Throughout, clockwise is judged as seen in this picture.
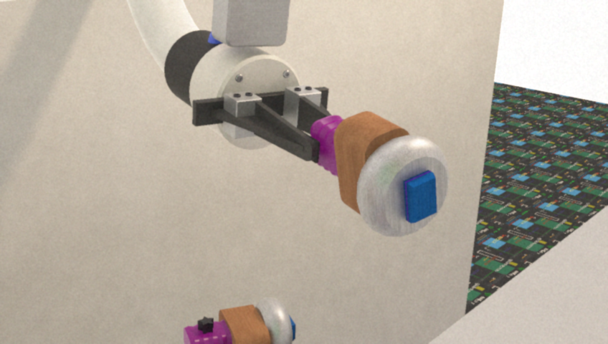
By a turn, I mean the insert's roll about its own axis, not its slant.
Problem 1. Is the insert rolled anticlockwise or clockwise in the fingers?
Anticlockwise
